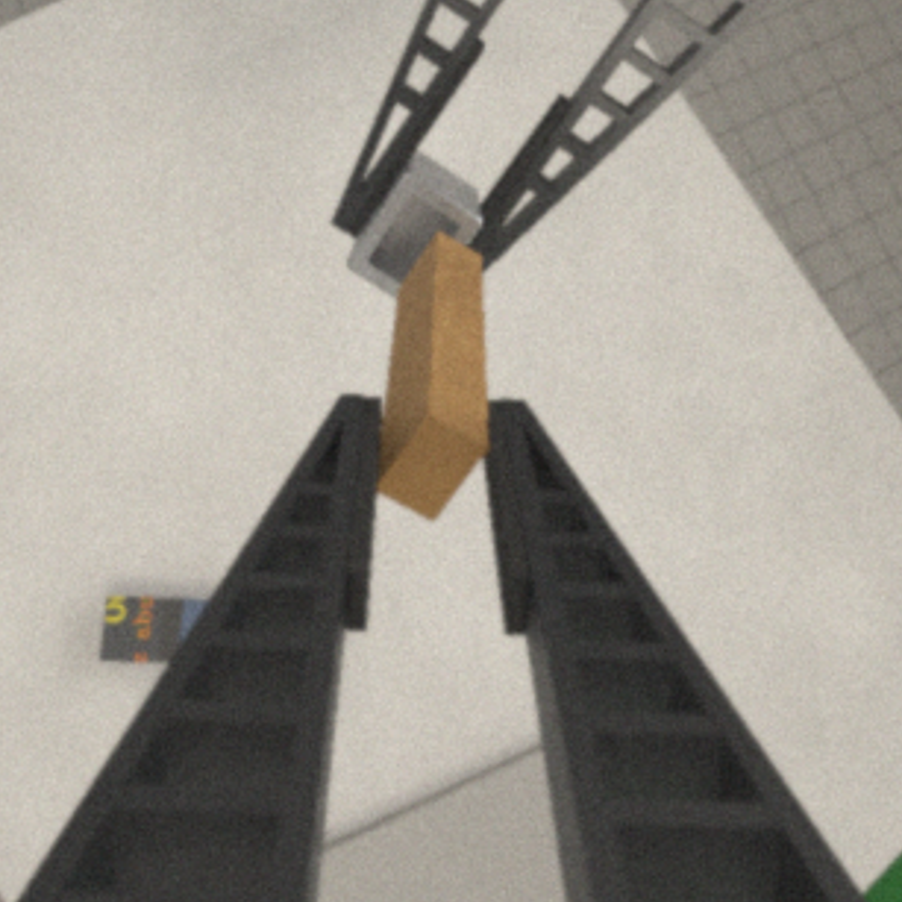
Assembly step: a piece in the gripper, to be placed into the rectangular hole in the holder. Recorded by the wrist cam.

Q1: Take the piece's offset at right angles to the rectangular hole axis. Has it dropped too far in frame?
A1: Yes
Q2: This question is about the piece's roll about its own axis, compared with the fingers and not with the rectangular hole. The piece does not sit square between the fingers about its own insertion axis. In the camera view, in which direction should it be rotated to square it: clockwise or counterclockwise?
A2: Counterclockwise
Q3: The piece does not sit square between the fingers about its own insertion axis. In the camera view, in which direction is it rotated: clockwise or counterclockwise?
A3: Clockwise
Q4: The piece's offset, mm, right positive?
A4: 4 mm
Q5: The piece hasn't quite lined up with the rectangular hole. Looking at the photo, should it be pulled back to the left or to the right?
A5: It should be pulled back to the left.
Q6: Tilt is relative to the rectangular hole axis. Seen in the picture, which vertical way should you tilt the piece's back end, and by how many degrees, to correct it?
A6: Up, 9°
